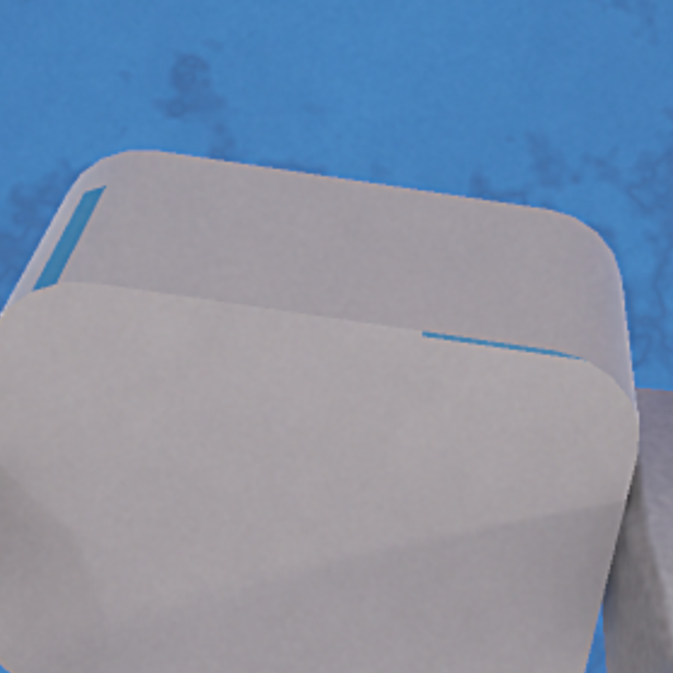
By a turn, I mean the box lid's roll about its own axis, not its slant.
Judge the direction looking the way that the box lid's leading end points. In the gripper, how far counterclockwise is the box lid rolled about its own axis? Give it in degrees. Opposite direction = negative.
-4
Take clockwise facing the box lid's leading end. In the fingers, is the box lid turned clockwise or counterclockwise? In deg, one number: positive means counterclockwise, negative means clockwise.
4
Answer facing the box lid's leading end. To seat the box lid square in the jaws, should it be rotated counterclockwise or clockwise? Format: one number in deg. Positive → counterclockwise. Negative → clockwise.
-4
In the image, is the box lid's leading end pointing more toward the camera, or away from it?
away
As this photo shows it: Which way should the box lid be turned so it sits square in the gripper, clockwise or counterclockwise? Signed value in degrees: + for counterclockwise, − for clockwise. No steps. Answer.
4
